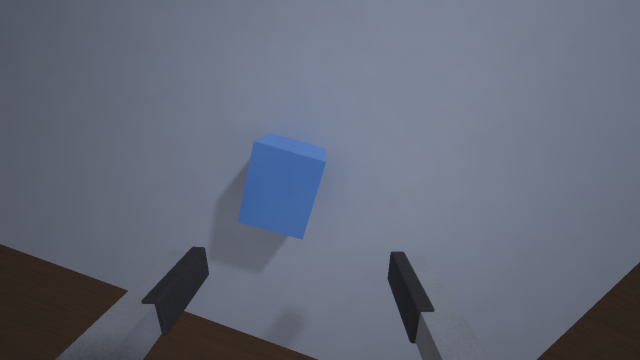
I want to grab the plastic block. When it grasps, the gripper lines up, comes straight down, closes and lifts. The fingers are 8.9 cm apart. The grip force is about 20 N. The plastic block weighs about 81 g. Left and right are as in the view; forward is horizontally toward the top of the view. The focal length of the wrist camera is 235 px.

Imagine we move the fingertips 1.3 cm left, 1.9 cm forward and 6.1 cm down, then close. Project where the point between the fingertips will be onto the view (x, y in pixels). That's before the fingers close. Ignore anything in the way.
(287, 185)

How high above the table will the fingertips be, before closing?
1.1 cm

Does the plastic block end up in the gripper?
Yes

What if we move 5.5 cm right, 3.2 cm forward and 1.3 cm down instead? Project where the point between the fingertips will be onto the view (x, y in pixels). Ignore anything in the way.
(408, 193)
